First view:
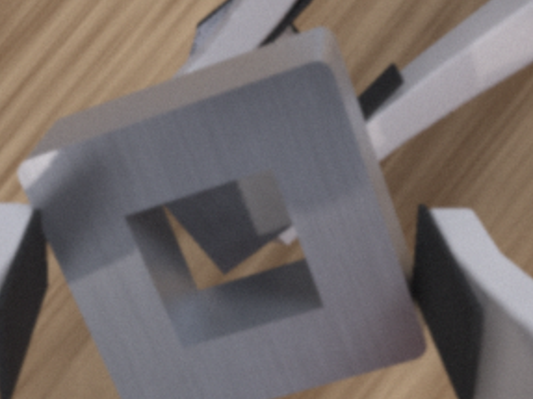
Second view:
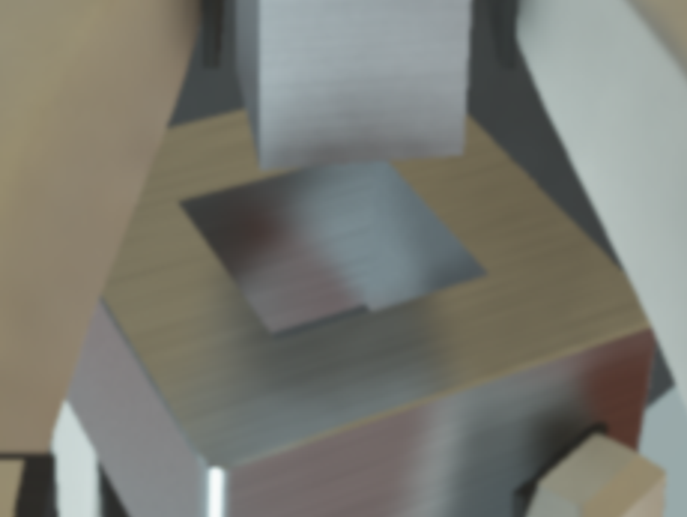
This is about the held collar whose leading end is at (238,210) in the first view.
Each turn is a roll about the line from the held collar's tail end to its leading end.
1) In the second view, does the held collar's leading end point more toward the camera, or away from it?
toward

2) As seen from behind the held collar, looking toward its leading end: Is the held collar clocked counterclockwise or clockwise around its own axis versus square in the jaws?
counterclockwise

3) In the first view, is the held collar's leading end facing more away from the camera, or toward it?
away
